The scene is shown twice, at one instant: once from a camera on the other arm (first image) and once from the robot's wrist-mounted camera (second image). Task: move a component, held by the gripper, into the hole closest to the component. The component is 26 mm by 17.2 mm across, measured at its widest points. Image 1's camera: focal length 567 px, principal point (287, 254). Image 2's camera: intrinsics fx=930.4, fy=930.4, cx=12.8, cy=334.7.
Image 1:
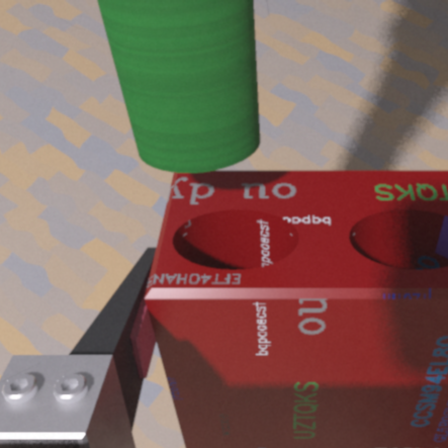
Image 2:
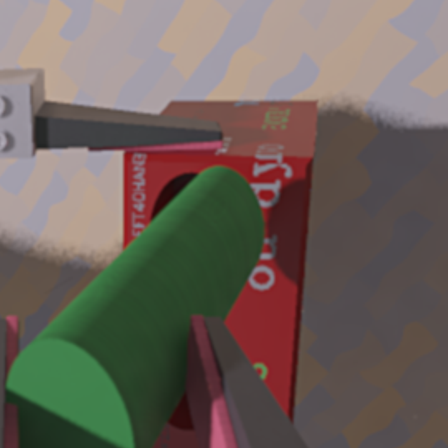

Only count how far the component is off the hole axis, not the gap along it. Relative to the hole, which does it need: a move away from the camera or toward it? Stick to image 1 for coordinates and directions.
toward

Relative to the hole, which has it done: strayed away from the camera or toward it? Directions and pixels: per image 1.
away

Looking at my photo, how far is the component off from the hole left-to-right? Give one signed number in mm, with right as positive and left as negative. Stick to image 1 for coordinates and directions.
-6 mm

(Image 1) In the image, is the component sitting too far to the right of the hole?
No

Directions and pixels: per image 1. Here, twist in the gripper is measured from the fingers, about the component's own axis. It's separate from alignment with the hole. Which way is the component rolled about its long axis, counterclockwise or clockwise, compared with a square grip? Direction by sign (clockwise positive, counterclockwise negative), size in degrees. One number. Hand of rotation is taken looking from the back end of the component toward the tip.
-12

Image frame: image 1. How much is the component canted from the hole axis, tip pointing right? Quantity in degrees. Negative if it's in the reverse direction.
+1

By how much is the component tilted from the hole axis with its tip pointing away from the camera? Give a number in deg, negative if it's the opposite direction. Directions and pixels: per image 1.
+6

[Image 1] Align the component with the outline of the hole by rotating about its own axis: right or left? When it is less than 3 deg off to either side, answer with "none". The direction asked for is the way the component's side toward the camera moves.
Left

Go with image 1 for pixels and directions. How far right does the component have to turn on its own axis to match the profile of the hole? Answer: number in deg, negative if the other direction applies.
-9
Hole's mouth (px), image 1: (235, 238)
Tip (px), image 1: (199, 144)
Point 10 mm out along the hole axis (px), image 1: (232, 203)
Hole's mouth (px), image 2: (190, 231)
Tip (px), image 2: (223, 225)
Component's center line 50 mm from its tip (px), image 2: (162, 307)
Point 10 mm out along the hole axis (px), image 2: (184, 243)
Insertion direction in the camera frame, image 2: [0.30, -0.39, 0.87]
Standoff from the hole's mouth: 19 mm
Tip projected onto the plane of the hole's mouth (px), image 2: (231, 203)
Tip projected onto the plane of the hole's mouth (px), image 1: (208, 210)

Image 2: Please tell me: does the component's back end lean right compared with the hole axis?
No

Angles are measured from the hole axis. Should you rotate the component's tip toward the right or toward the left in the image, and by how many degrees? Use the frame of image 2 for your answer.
Toward the left, 6°
